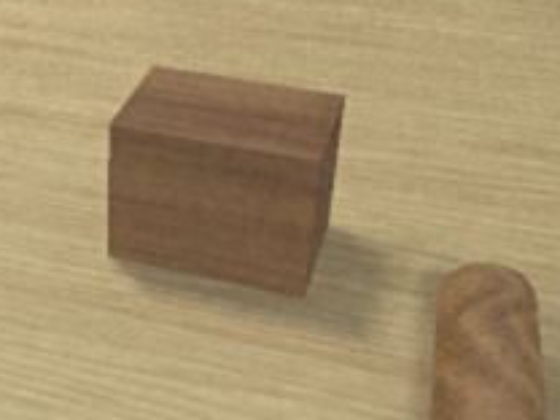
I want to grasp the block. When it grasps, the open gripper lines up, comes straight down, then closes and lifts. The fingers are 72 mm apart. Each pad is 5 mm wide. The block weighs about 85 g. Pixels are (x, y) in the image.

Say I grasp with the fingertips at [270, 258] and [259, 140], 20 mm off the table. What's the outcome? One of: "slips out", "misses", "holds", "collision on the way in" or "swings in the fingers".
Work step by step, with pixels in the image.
Way in: clear.
The fingers overlap it by 29 mm from their tips.
Width at the pads: 47 mm
Once gripped, the pads press on it about 15° from head-on.
Weight: about 85 g
Center of mass: [224, 176], 13 mm horizontally from the middle of where it's gripped
The pads can hold that.
Answer: holds
